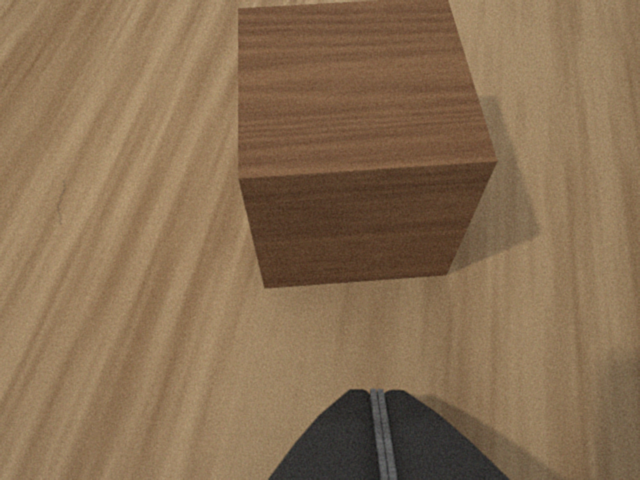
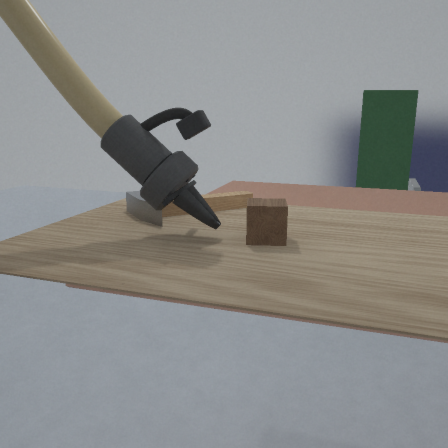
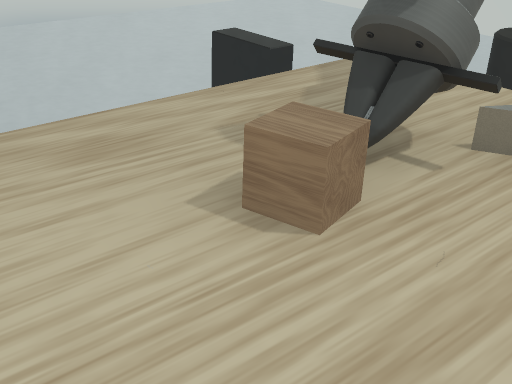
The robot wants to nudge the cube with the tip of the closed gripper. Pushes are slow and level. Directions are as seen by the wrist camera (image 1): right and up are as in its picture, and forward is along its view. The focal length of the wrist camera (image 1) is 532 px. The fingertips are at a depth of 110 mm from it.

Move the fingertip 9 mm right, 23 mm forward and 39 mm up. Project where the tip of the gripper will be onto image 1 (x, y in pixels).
[402, 217]

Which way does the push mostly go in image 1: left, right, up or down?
up

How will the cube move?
It slides, and turns counterclockwise by about 10° (seen from above).
